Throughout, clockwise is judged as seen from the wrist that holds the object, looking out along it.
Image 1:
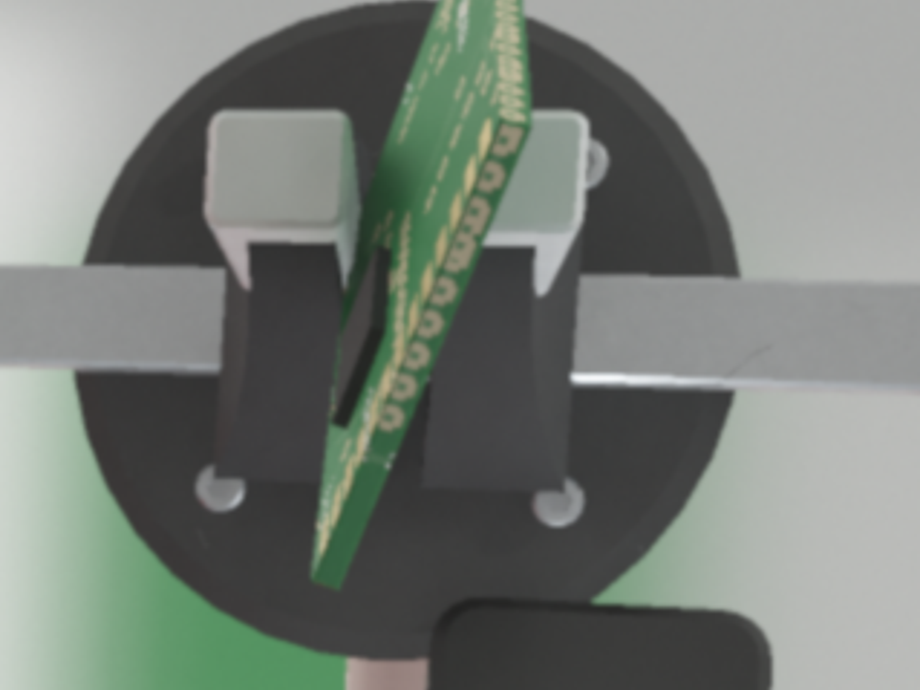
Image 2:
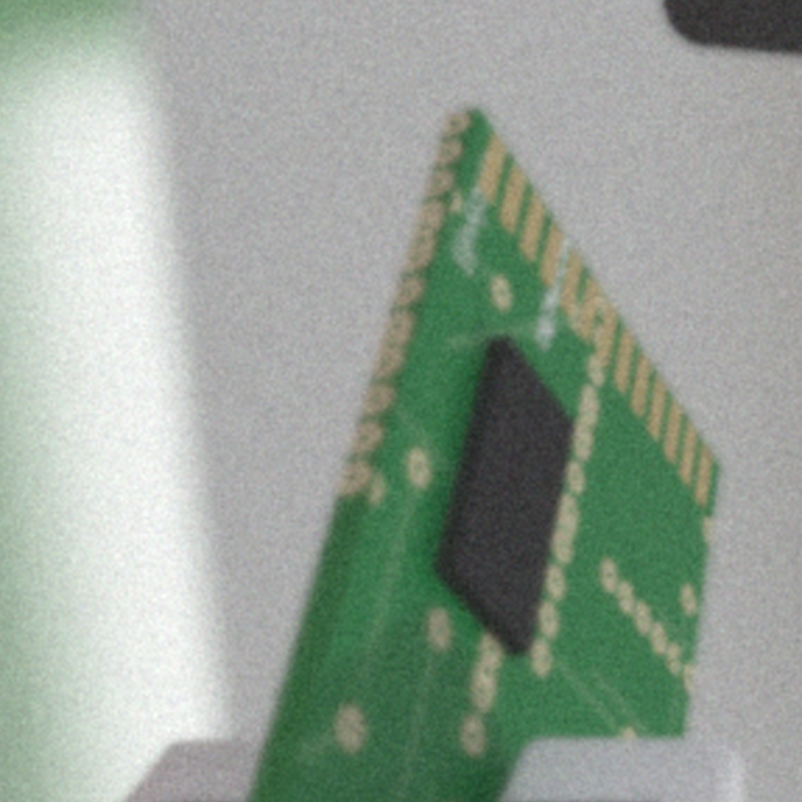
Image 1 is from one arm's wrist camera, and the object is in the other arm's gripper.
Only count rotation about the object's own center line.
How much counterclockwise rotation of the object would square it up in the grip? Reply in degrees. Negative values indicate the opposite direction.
-17
